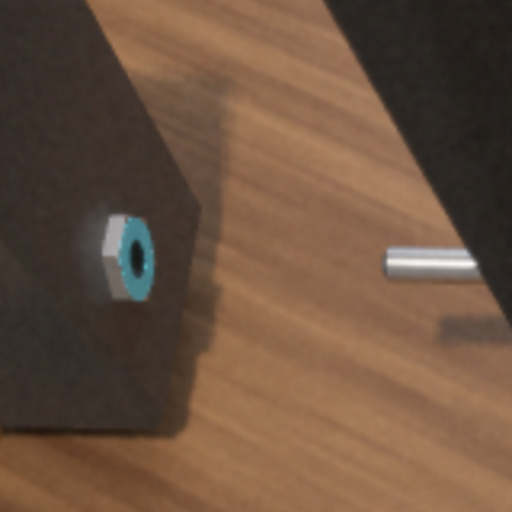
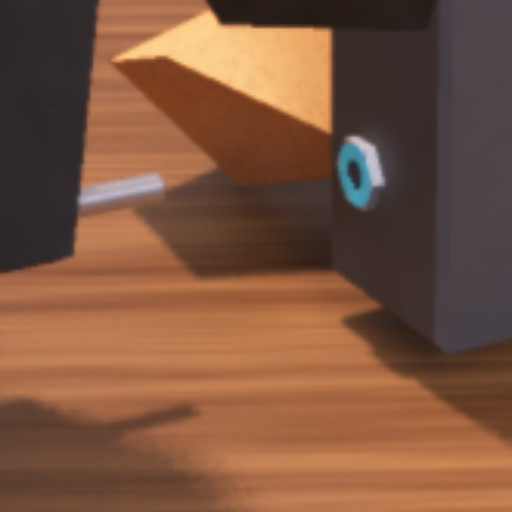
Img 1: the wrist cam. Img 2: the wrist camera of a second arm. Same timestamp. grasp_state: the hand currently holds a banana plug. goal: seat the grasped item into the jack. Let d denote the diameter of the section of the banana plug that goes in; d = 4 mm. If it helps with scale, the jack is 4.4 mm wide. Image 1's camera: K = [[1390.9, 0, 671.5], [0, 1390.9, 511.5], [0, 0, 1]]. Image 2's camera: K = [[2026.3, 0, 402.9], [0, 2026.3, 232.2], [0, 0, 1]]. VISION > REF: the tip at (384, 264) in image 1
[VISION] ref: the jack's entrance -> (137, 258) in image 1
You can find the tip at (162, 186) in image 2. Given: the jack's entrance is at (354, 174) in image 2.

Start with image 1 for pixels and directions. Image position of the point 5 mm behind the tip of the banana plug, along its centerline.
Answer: (430, 265)
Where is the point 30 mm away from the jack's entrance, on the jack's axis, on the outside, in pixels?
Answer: (403, 264)
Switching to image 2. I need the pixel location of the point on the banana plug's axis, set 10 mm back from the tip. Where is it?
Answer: (93, 200)
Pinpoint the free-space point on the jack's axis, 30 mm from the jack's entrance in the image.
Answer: (159, 212)
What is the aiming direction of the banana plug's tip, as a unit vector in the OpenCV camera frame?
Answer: [0.86, -0.19, 0.46]
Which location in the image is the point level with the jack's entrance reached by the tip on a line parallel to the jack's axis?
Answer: (348, 151)
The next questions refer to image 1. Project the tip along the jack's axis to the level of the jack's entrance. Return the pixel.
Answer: (124, 259)
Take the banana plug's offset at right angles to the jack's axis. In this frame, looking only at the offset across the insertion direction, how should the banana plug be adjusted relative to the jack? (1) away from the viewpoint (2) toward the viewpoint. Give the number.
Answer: 1
